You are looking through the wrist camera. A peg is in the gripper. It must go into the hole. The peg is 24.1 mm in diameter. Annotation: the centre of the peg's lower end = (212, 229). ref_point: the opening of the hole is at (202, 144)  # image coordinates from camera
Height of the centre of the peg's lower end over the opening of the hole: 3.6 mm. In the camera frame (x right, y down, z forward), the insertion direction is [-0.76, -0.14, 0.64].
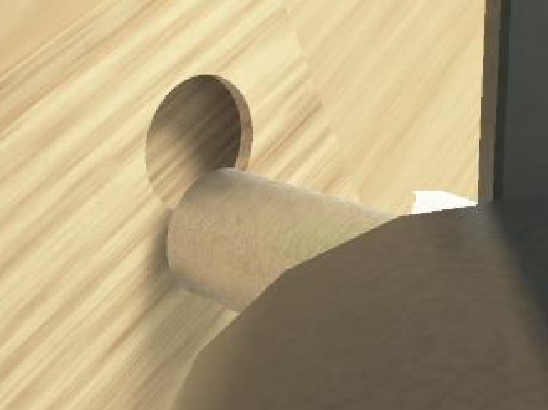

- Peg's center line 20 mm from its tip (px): (287, 256)
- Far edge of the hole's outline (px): (249, 160)
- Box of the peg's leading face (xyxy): [169, 176, 252, 281]
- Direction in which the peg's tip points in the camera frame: [-0.72, -0.15, 0.67]
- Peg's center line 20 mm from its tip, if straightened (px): (291, 255)
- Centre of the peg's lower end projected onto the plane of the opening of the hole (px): (199, 225)
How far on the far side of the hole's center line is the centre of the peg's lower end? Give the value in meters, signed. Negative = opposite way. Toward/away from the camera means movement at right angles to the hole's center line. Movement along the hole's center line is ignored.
0.0054
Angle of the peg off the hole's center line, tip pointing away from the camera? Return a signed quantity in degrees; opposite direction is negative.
3
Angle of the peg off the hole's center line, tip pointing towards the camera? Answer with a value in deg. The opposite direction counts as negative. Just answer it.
-3
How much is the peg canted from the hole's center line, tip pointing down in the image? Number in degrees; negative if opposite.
-1
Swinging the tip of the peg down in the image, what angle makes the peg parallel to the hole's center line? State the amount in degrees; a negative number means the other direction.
1
